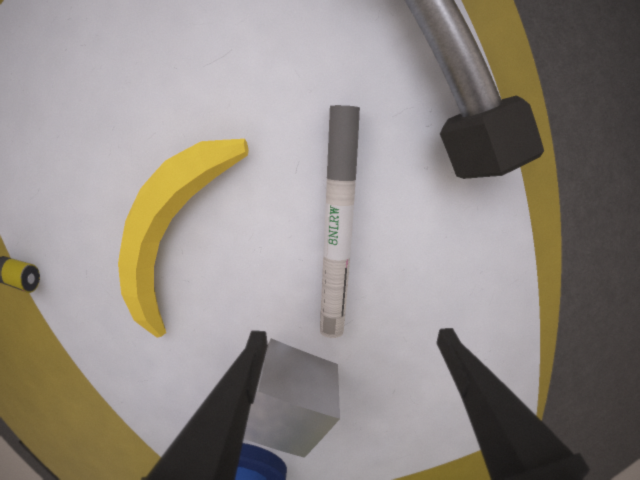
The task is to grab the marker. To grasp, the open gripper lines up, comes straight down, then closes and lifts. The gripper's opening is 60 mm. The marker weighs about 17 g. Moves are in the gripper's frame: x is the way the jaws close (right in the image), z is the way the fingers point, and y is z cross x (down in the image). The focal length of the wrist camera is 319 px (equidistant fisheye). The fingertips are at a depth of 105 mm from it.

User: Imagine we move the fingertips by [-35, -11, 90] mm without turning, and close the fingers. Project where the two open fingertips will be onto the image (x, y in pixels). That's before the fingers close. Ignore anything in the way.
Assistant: [234, 230] and [334, 230]

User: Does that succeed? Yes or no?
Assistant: No
